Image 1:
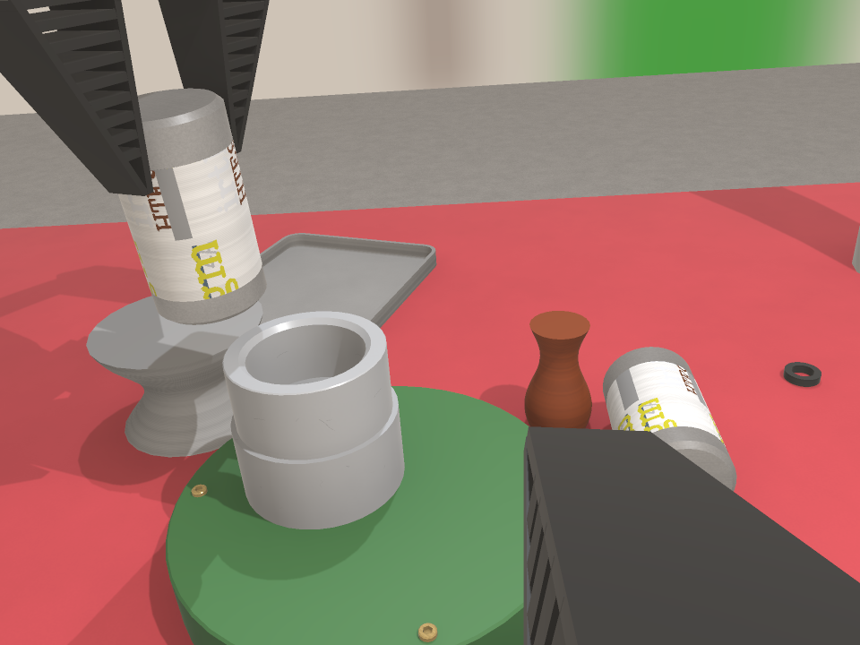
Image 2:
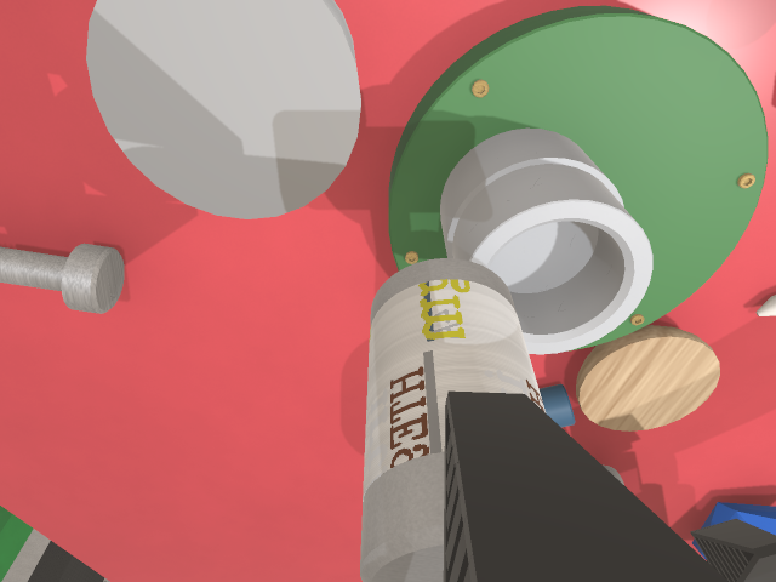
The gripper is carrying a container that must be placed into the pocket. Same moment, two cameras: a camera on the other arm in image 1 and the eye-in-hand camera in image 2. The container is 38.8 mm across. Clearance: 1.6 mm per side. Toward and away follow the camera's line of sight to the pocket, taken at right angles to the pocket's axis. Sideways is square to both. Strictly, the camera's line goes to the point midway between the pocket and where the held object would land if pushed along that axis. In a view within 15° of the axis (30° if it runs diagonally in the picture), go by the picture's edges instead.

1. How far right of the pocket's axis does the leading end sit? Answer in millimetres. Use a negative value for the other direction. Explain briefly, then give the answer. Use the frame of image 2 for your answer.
Leading end at (440, 310), pocket at (555, 286)
Gap along the axis ≈ 14.4 mm
Pushed straight in, it lands at (436, 281)
Its miss has a component of 111.9 px left
Scale that way ≈ 3.4 px/mm
Offset = 111.9 / 3.4 = 32.9 mm
Answer: -32.9
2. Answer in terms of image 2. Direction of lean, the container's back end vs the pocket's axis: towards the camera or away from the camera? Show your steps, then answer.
If it were straight, the container would be seen about 38° from end-on
It's seen about 43° from end-on
Its back end leans 43 - 38 = 5° away from the camera, so its leading end points towards the camera
Answer: Away
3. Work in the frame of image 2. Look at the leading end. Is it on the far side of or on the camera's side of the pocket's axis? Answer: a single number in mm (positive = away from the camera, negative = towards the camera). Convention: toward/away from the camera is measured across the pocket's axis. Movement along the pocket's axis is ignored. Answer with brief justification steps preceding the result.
Image 2: leading end at (440, 310), pocket at (555, 286)
Image 1: leading end at (213, 298), pocket at (305, 348)
Let g be the gap along the axis, d the offset away from image 2's camera, and s the offset to the right in image 2
s ≈ -32.9 mm
In image 2 it looks -6.2 mm out along the axis: 0.63 g + 0.77 d + 0.13 s = -6.2
In image 1 it looks 22.9 mm out along the axis: 0.87 g - 0.47 d - 0.11 s = 22.9
Solving: g = 14.4 mm, d = -14.3 mm
Answer: -14.3
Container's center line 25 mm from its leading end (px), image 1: (195, 235)
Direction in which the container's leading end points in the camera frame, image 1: [0.09, 0.84, 0.53]
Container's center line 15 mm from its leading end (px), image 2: (445, 350)
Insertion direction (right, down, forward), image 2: [0.00, -0.58, 0.81]
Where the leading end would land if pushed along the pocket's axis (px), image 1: (221, 333)
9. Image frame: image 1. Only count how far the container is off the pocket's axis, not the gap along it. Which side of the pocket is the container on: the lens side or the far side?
the far side
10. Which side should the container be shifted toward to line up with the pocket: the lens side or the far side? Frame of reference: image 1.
the lens side
